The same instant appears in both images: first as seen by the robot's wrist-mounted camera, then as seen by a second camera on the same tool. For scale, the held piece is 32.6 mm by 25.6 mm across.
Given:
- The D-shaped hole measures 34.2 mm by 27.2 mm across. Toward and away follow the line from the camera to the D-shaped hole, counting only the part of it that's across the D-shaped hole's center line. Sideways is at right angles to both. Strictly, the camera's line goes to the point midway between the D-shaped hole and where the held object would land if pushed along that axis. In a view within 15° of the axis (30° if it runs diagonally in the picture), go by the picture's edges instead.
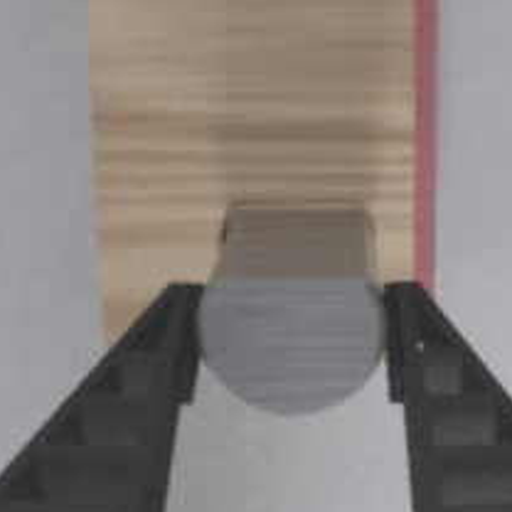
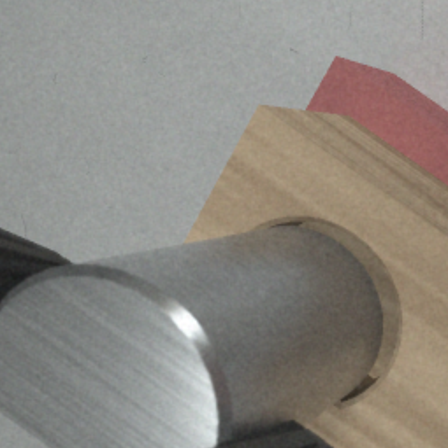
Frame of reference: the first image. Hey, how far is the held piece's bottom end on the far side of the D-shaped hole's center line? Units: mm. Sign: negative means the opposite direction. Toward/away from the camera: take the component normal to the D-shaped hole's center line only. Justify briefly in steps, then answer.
The first image: leading end at (299, 250), D-shaped hole at (296, 249)
The second image: leading end at (297, 317), D-shaped hole at (305, 316)
Let g be the gap along the axis, d the offset away from the first image's camera, and s the offset to the right in the first image
s ≈ 0.7 mm
In the first image it looks 0.2 mm out along the axis: 0.26 g + 0.97 d - 0.01 s = 0.2
In the second image it looks 1.3 mm out along the axis: 0.45 g - 0.81 d + 0.37 s = 1.3
Solving: g = 1.8 mm, d = -0.3 mm
Final answer: -0.3
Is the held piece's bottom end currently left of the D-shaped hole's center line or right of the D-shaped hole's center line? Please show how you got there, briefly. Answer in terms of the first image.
Leading end at (299, 250), D-shaped hole at (296, 249)
Gap along the axis ≈ 1.7 mm
Pushed straight in, it lands at (300, 248)
Its miss has a component of 3.2 px right
Scale that way ≈ 4.53 px/mm
Offset = 3.2 / 4.53 = 0.7 mm
Final answer: right
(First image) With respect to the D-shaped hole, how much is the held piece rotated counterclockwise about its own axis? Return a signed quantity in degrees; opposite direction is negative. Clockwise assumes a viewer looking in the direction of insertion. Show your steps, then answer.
Across its leading end, its midline runs from (231, 250) to (368, 249)
Matched to the D-shaped hole, that would run from (231, 250) to (368, 249)
So it's rolled about 0°
Final answer: 0
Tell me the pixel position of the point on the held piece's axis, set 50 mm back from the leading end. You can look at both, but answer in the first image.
(291, 325)
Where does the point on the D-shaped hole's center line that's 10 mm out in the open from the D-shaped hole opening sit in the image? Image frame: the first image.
(295, 261)
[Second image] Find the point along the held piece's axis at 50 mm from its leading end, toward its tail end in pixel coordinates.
(116, 396)
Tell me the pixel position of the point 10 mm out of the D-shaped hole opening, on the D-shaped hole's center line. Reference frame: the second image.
(280, 328)
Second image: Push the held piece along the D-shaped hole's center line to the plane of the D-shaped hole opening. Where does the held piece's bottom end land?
(301, 315)
